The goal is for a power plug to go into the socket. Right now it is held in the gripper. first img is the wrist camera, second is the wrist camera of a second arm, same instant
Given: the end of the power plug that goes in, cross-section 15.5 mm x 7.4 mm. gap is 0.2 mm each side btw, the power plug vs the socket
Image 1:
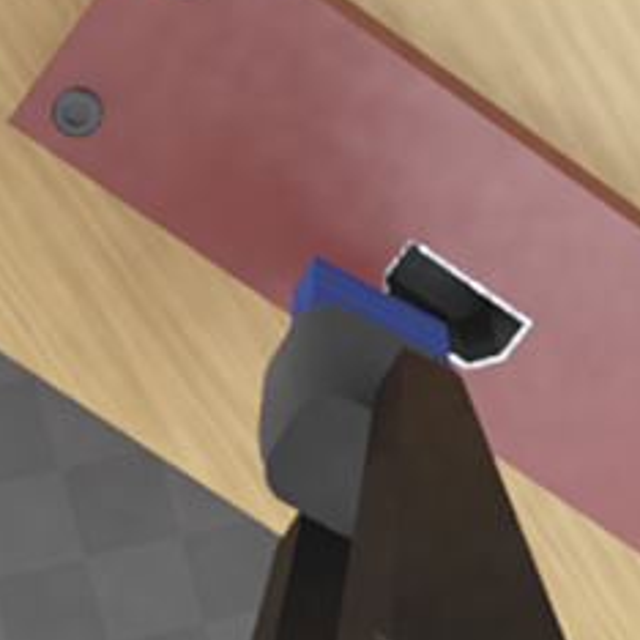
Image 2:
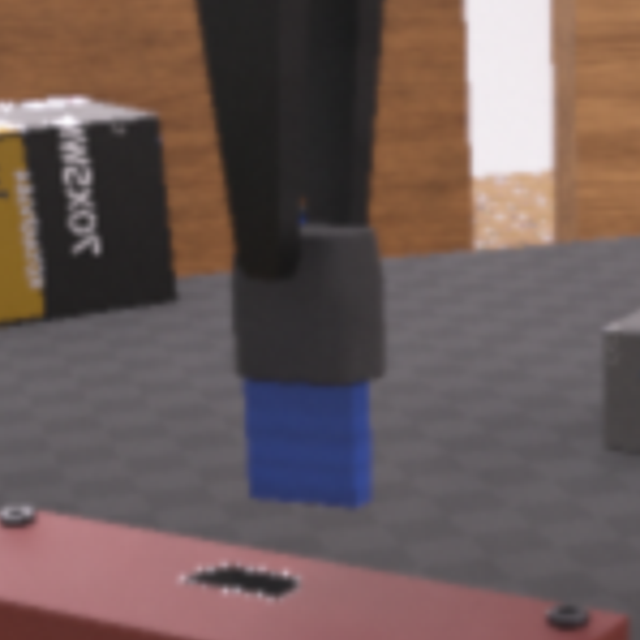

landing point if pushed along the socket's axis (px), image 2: [322, 584]
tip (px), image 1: [362, 317]
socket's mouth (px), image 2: [246, 580]
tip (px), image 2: [316, 498]
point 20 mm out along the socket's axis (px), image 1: [465, 375]
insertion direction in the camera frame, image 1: [-0.04, -0.20, 0.98]
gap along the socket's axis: 12 mm
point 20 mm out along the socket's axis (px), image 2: [233, 432]
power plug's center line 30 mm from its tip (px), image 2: [306, 258]
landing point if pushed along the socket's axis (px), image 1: [358, 282]
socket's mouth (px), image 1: [448, 310]
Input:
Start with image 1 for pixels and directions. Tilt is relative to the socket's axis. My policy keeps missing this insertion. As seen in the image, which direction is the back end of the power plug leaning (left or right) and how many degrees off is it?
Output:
Left, 3 degrees
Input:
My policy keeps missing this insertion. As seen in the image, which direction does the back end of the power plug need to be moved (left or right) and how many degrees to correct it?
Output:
Right, 3 degrees
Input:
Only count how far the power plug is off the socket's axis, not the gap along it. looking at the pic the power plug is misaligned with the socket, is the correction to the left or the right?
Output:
to the right
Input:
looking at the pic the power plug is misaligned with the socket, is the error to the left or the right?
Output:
to the left
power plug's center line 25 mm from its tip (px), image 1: [364, 431]
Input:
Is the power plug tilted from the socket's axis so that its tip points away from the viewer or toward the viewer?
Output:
toward
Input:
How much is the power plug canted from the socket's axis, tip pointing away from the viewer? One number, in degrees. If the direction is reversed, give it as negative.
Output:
-4
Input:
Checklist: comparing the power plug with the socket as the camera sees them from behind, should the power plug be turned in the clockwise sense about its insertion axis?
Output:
Yes
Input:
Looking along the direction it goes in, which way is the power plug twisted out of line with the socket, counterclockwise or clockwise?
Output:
It's twisted 6° counterclockwise out of line.
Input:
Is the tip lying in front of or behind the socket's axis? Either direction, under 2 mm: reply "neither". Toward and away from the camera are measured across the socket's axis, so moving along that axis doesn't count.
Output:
in front
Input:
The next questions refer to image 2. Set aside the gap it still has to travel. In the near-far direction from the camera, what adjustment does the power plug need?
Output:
Move it farther from the camera.
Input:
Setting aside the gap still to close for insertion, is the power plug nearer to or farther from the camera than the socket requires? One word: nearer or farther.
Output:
nearer
